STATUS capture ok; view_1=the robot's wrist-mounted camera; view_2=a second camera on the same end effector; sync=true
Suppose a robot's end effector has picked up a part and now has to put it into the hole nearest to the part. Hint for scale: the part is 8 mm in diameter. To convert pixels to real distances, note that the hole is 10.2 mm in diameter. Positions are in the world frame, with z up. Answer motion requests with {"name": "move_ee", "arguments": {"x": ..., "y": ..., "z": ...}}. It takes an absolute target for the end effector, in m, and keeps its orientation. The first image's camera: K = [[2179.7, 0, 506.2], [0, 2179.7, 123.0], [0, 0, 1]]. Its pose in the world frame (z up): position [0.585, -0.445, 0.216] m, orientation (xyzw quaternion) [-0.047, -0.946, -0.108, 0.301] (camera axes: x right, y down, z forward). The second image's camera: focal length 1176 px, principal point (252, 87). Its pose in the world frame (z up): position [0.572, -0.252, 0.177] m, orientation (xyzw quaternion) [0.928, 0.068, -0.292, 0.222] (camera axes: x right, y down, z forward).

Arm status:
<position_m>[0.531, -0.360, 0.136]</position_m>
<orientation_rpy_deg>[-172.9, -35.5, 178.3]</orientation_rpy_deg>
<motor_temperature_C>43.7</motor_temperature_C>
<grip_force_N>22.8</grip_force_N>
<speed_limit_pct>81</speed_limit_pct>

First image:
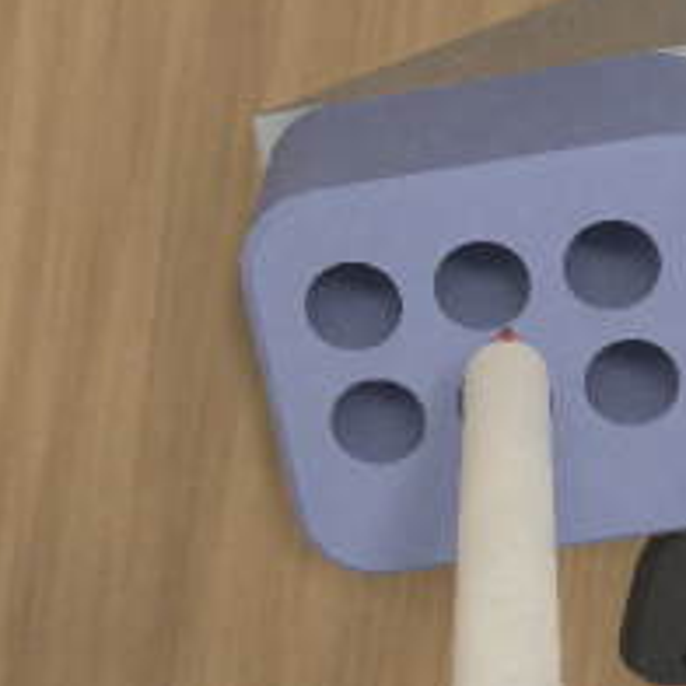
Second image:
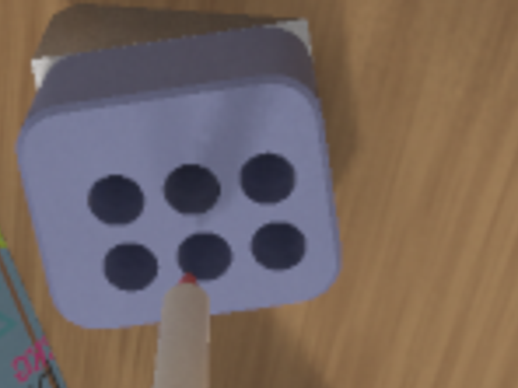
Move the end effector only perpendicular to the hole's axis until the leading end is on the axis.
{"name": "move_ee", "arguments": {"x": 0.533, "y": -0.361, "z": 0.135}}
